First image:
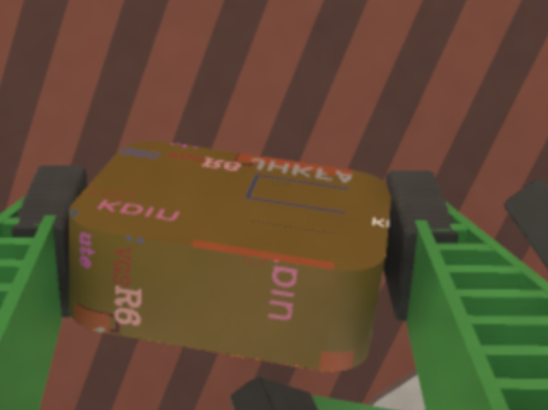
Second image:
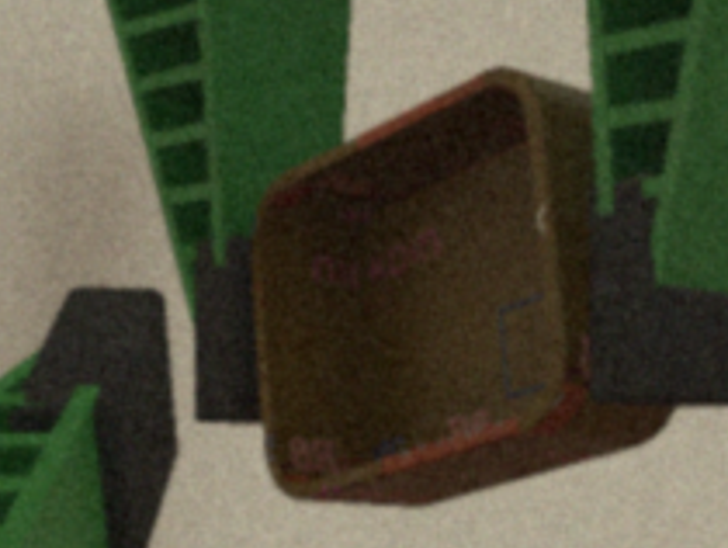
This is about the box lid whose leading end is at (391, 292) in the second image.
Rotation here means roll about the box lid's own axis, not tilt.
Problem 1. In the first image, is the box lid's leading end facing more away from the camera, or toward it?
Away

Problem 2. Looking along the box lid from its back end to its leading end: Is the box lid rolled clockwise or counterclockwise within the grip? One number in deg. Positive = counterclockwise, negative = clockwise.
-10
